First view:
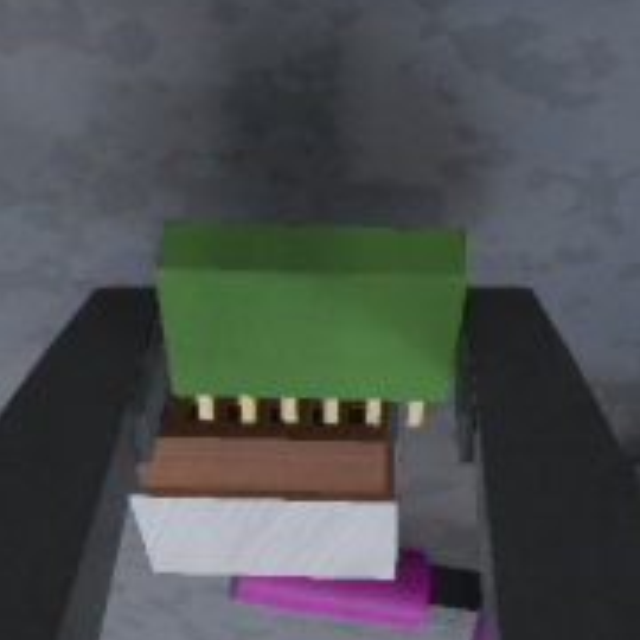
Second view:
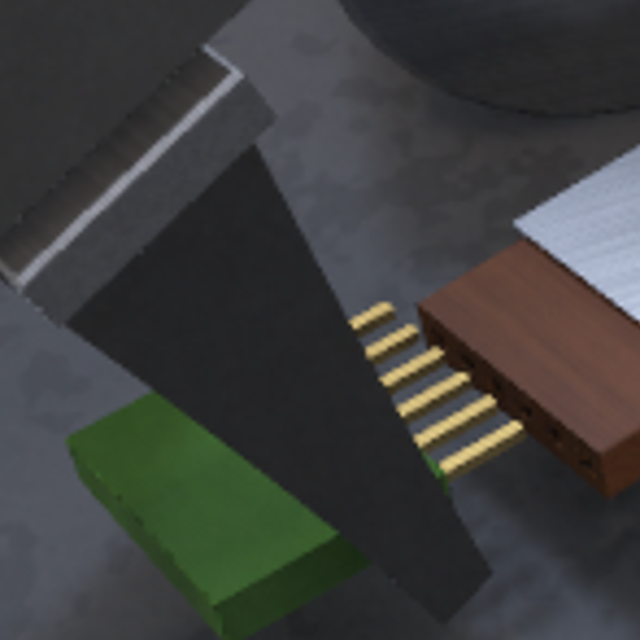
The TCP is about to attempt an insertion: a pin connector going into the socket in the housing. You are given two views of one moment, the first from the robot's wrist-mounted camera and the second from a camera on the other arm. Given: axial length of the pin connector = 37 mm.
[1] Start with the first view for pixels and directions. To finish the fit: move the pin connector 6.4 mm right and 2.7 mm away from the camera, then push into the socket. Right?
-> Not yet. That move goes the wrong way. Tilt the pin connector's tail end 3° left, pivoting on its leading end. Move the pin connector 6.4 mm left and 2.7 mm away from the camera. Then guide it straight in.
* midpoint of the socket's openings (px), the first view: (258, 412)
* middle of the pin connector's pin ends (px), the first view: (310, 416)
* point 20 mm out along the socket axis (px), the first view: (245, 327)
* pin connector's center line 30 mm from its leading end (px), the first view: (312, 285)
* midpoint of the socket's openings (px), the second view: (510, 399)
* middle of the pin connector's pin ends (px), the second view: (454, 368)
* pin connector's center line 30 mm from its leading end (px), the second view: (204, 506)
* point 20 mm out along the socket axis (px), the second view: (353, 499)
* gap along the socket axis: 2.0 mm
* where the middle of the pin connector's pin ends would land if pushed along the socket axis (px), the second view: (469, 358)
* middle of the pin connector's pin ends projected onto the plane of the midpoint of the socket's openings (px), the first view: (311, 424)
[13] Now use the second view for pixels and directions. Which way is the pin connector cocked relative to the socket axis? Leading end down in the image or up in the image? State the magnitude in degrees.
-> down, 3°
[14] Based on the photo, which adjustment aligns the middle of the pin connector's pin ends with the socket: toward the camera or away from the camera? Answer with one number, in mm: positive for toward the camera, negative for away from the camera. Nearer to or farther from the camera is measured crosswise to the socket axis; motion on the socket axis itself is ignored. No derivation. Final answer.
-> 3.7
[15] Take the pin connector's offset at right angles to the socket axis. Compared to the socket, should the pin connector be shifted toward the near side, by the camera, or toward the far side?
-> Toward the near side, 3.7 mm.
